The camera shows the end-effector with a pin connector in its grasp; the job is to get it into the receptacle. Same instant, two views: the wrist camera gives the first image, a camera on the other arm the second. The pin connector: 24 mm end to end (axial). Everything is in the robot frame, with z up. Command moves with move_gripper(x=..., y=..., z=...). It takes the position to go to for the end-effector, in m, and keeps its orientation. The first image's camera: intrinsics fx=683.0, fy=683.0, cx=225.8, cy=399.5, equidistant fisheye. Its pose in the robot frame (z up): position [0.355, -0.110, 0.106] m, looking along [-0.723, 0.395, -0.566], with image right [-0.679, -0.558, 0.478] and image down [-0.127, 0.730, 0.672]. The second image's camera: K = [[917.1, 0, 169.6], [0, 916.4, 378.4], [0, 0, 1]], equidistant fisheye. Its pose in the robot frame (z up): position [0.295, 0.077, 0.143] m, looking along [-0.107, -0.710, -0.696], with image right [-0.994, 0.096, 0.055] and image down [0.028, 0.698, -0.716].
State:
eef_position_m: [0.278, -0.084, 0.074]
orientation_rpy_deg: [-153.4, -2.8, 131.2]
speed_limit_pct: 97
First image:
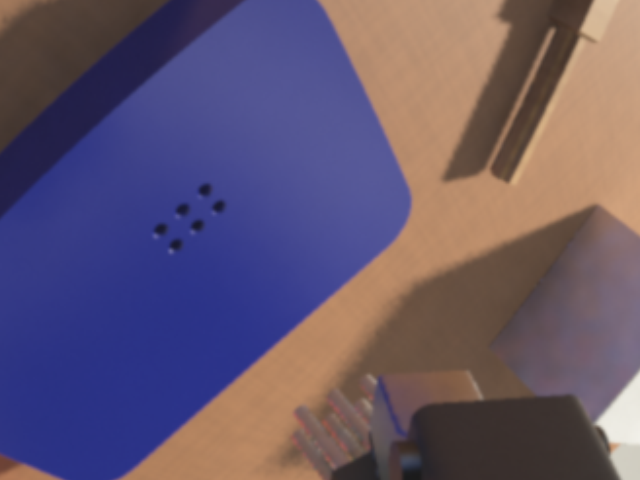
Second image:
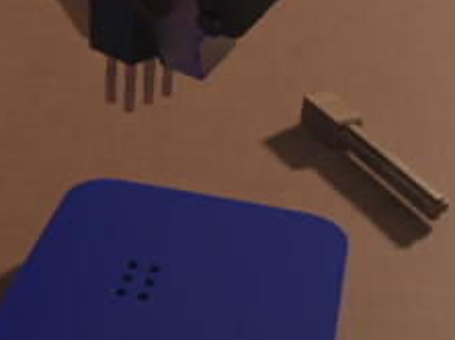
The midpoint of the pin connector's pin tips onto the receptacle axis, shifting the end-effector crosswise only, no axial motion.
move_gripper(x=0.276, y=-0.086, z=0.074)
